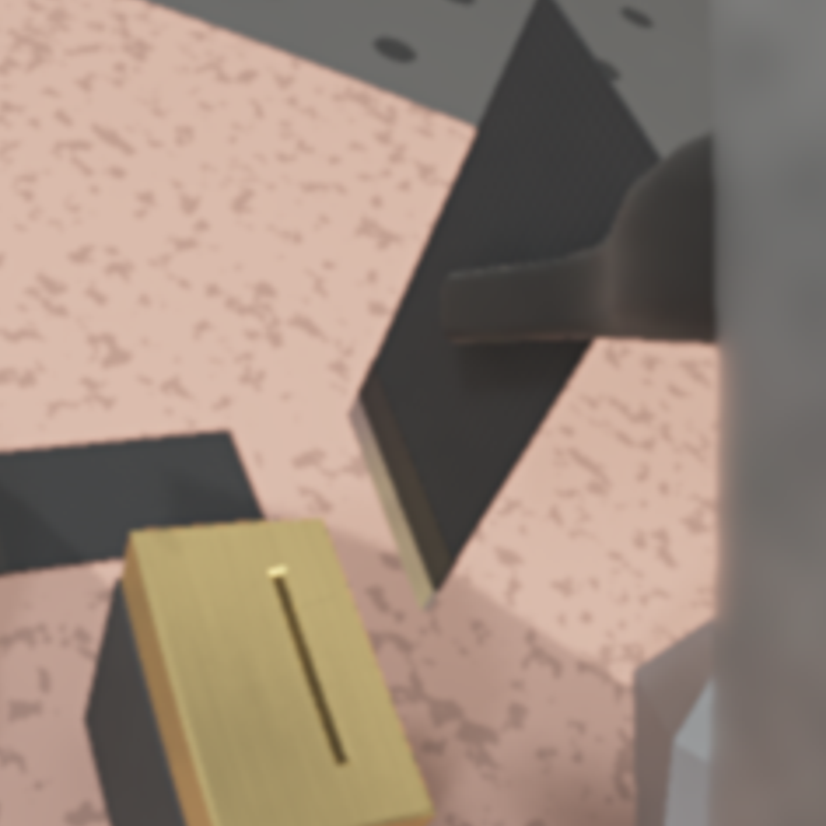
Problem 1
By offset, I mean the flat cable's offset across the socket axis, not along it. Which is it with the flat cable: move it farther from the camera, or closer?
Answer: Move it closer to the camera, 7.8 mm.
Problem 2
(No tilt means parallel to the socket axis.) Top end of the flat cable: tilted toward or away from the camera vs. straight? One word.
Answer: toward
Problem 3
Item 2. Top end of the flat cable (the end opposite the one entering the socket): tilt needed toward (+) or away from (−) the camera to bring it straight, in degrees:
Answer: -3°
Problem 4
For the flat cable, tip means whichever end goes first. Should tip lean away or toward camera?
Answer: toward
